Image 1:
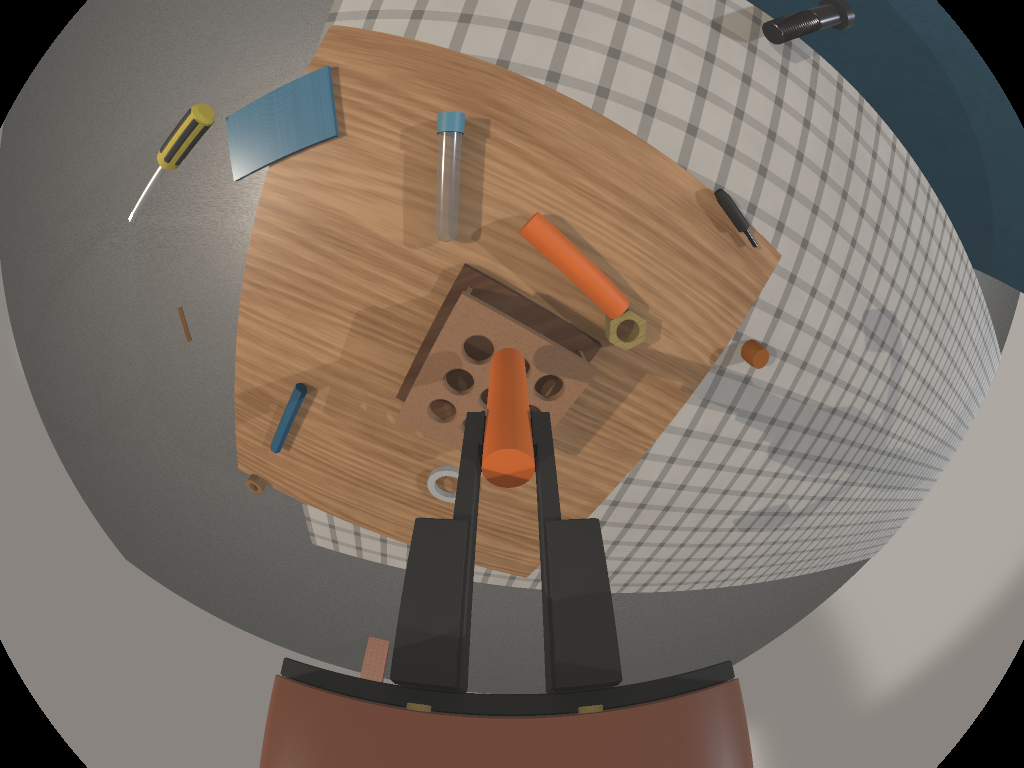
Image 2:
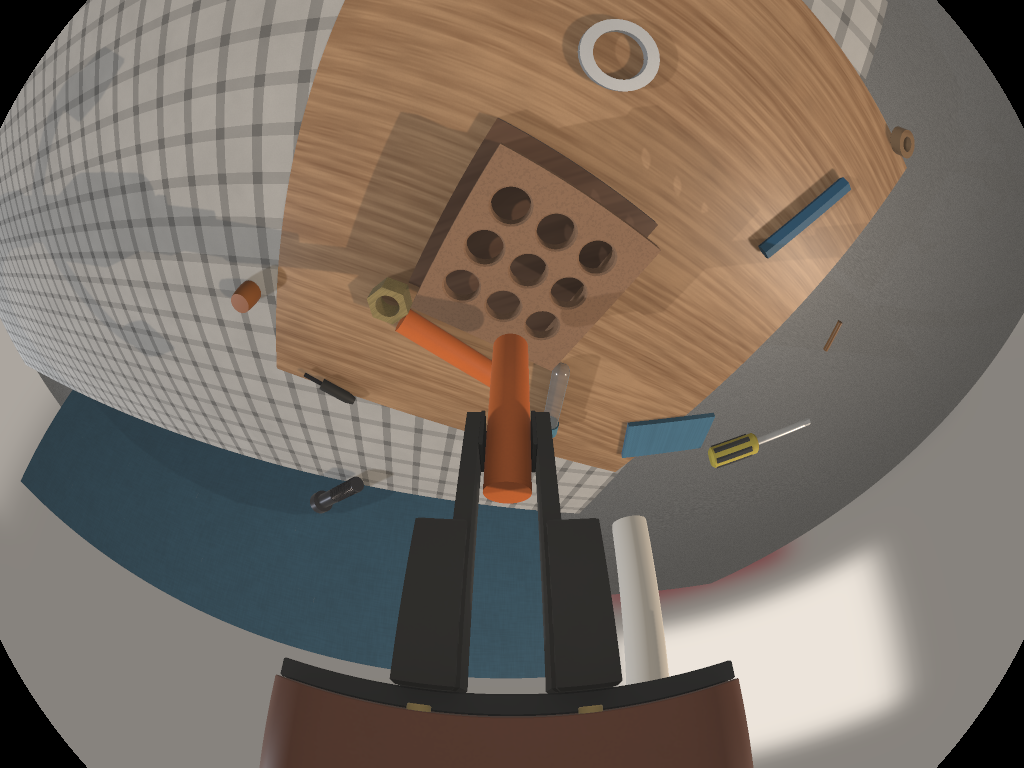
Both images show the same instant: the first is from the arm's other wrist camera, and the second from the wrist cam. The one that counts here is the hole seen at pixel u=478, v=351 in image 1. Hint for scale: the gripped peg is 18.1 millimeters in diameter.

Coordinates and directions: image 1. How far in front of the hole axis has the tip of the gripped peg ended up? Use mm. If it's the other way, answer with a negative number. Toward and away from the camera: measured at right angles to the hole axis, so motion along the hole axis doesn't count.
3

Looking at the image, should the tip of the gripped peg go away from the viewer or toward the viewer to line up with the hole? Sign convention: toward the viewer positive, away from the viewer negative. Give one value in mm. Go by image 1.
-3
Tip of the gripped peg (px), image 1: (507, 363)
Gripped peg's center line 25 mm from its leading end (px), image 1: (507, 386)
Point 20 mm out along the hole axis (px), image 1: (475, 366)
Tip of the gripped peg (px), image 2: (510, 347)
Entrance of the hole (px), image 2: (542, 325)
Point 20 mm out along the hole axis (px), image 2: (544, 348)
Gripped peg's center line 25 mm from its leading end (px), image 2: (509, 381)
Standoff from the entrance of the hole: 18 mm
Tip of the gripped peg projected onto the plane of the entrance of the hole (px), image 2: (510, 326)
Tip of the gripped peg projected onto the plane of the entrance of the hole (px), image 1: (508, 349)
